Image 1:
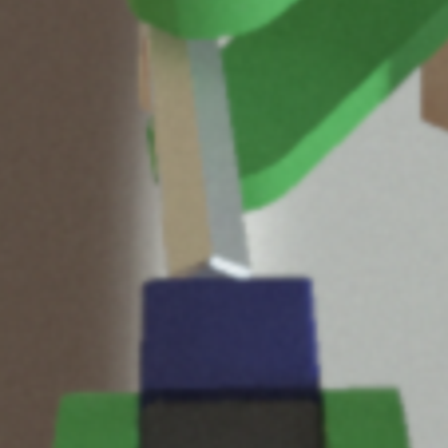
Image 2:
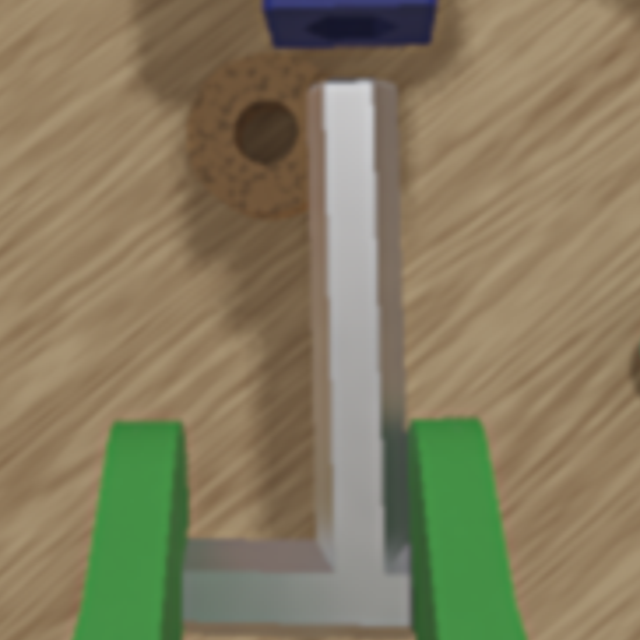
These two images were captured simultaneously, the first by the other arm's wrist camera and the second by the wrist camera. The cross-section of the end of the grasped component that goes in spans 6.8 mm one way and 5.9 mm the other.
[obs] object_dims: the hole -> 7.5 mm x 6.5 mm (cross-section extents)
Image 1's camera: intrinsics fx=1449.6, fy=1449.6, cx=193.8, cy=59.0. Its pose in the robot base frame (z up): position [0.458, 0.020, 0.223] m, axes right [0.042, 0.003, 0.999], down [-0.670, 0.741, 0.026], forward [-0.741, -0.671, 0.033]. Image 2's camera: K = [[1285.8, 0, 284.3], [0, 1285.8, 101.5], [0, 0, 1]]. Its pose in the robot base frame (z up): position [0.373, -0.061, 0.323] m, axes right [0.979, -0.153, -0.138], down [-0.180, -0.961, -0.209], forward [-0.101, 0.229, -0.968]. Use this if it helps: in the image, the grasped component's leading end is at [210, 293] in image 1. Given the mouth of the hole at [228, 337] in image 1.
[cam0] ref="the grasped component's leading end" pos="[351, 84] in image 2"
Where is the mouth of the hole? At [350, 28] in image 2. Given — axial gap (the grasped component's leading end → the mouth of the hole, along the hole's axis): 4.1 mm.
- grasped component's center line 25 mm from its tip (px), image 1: [185, 72]
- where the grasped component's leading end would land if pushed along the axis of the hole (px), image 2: [350, 32]
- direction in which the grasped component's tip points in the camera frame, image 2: [-0.02, -0.99, 0.14]
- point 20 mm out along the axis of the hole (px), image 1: [223, 143]
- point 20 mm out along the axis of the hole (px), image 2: [356, 293]
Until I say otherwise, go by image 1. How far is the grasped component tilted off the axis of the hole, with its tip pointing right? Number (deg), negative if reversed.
4
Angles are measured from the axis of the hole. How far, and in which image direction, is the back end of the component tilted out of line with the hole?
4° to the left
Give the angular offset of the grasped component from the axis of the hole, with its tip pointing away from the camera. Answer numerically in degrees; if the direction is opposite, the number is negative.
0
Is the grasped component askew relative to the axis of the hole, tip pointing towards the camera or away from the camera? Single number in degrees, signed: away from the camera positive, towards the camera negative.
0
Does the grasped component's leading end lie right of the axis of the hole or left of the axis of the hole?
left
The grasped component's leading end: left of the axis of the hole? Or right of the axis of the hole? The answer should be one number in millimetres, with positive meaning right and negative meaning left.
-1.2
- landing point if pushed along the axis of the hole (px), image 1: [211, 338]
